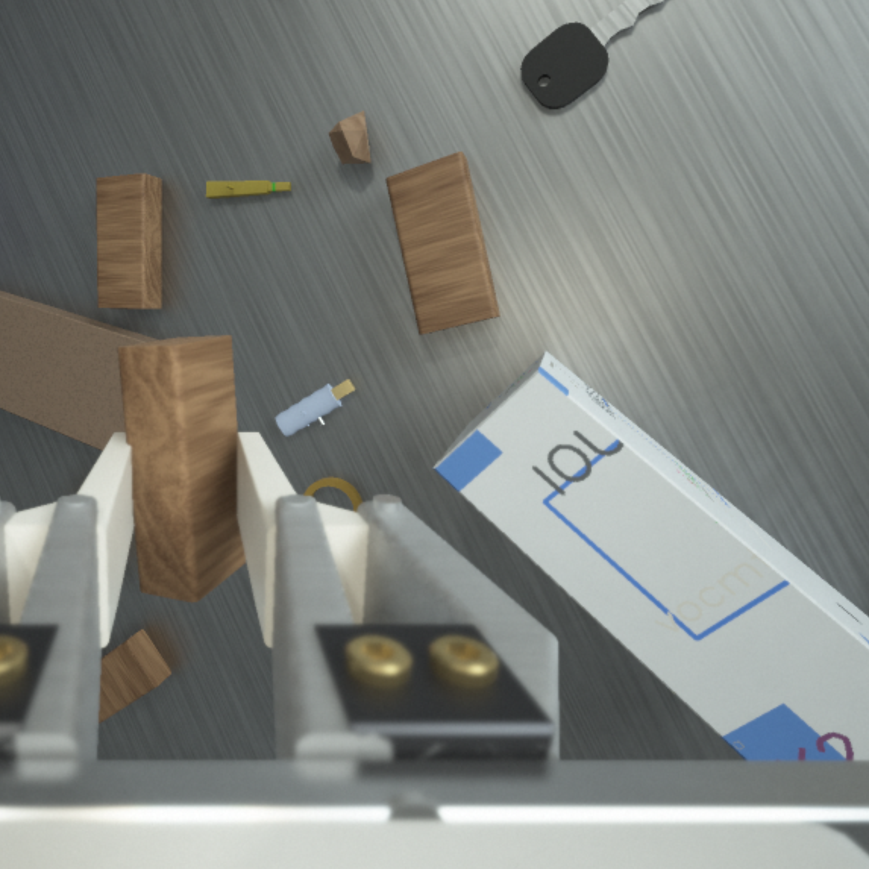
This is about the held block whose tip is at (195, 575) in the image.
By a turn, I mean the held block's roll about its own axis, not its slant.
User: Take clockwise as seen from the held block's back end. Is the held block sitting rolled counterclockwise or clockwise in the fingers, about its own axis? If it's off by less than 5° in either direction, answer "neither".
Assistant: Clockwise
